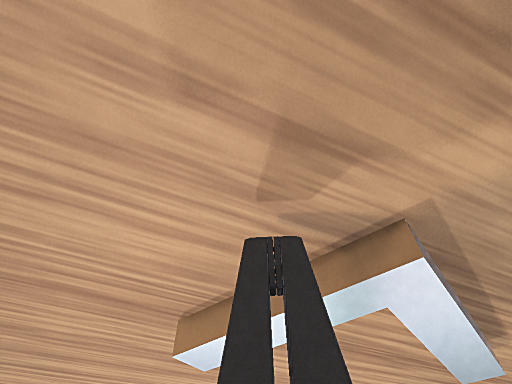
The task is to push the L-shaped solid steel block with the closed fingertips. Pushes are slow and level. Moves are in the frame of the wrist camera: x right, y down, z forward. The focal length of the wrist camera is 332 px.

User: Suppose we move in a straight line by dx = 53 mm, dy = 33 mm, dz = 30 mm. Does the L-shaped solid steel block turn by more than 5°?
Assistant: Yes
